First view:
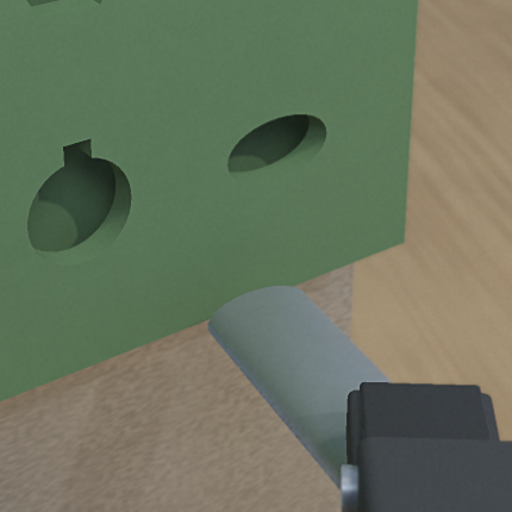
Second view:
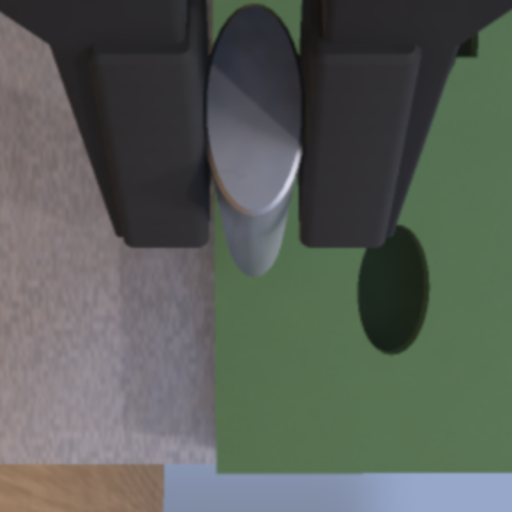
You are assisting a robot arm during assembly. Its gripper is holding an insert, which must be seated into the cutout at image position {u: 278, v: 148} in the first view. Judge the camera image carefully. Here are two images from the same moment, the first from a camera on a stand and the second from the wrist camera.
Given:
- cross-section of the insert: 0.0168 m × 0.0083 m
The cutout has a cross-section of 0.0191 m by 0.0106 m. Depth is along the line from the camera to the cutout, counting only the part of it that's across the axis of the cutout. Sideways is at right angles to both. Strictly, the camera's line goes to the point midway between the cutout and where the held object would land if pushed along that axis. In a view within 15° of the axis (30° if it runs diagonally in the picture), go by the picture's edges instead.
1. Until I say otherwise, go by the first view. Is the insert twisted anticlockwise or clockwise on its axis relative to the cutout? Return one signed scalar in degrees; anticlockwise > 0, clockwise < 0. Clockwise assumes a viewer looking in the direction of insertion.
0
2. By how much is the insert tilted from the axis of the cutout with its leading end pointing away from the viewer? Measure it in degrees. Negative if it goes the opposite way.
6
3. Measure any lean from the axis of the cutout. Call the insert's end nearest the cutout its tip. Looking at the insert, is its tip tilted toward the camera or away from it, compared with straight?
away
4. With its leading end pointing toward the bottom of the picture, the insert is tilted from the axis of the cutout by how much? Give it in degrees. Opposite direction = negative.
-6
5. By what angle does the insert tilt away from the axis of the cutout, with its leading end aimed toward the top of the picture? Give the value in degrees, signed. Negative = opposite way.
6
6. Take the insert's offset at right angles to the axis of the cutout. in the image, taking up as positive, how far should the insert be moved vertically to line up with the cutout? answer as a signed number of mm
+22 mm
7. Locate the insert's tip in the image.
x=256, y=311
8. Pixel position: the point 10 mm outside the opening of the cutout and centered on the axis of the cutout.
x=317, y=173
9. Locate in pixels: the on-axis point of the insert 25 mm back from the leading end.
x=340, y=404
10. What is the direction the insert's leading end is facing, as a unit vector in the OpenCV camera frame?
[-0.47, -0.36, 0.81]
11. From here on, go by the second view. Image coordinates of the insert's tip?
x=254, y=215
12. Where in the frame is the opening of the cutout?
x=393, y=290
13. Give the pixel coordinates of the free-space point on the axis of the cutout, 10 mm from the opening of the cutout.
x=403, y=295
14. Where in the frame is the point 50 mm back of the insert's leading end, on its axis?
x=254, y=125
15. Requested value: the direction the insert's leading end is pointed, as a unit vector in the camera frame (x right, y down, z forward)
[0.00, -0.06, 1.00]
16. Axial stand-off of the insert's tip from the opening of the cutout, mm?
9 mm
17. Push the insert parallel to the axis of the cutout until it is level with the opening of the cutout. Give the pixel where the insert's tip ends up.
x=253, y=215
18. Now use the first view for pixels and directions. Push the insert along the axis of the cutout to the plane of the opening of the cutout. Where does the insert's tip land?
x=221, y=283
